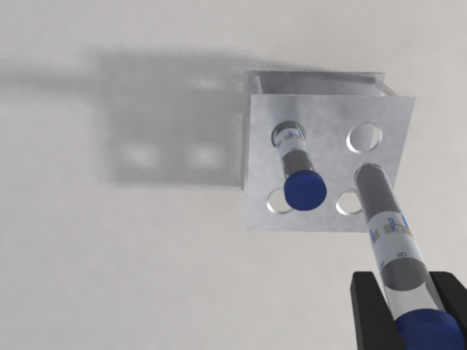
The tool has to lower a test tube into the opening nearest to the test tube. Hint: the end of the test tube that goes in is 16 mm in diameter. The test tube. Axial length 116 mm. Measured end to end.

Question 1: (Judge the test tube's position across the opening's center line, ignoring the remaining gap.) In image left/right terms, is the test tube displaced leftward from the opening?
Yes
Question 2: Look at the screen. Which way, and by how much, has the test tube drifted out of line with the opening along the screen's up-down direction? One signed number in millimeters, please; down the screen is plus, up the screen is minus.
+5 mm
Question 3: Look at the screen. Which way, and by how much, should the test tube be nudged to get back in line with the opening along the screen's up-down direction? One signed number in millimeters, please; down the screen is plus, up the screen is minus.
-5 mm
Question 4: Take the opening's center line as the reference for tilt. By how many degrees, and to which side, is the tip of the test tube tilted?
7° to the right
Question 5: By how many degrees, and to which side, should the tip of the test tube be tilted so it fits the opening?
7° to the left
